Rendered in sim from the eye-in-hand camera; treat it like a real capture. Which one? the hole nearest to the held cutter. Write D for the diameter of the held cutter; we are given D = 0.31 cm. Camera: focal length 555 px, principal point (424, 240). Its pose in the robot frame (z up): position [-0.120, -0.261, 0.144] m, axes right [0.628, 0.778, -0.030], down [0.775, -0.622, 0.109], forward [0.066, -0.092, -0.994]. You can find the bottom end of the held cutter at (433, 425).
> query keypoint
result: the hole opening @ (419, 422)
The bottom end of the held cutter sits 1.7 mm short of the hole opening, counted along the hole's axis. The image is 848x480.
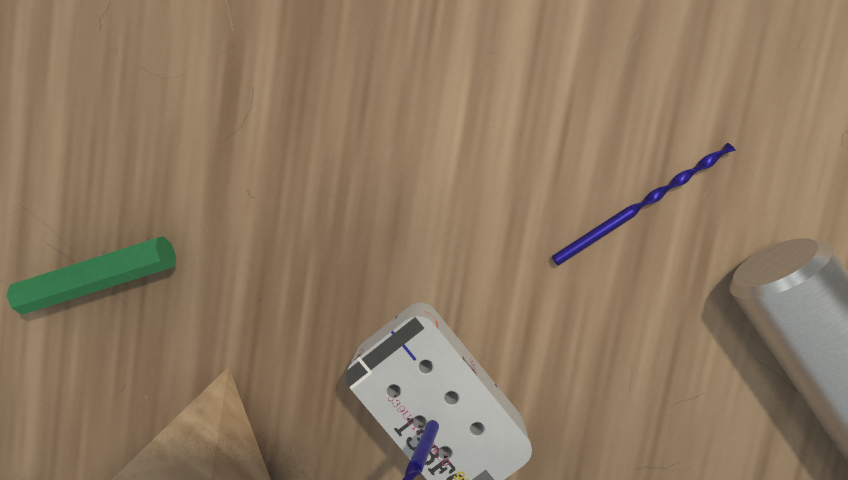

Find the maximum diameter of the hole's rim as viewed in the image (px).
14 px
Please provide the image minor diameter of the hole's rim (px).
13 px
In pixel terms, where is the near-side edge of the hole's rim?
(419, 416)
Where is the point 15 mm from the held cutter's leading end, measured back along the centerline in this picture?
(422, 450)
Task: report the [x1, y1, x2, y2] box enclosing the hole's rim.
[412, 416, 426, 429]
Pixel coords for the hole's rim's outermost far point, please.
(419, 429)
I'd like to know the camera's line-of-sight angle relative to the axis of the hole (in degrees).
24.6°
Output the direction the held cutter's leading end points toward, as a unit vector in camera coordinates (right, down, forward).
[0.17, -0.03, 0.99]
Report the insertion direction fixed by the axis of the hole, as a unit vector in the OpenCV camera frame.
[0.03, -0.11, 0.99]
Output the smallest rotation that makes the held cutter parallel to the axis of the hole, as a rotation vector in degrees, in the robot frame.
[-3, 9, 0]
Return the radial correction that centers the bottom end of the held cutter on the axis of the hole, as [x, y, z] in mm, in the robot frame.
[-2.1, -2.6, 0.0]
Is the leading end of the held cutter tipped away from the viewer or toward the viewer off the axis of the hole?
Away
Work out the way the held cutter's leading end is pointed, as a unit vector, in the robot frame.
[0.15, 0.06, -0.99]
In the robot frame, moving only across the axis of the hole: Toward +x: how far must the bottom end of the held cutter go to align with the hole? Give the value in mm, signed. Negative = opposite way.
-2
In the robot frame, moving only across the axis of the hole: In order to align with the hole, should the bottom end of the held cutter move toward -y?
Yes
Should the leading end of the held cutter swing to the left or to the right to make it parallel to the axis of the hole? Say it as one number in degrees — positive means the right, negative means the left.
-8.3
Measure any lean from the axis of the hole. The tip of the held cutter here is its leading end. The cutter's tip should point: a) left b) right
a
